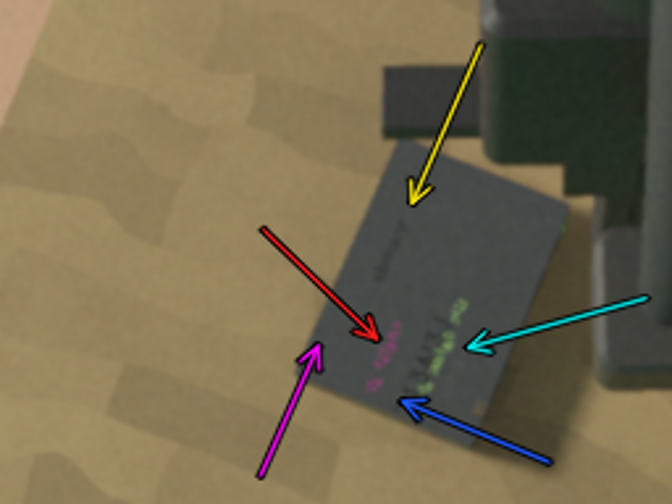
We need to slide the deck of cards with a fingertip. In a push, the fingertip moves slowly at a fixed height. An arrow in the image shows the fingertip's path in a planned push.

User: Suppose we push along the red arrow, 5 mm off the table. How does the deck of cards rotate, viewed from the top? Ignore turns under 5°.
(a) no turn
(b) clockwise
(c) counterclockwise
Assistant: c
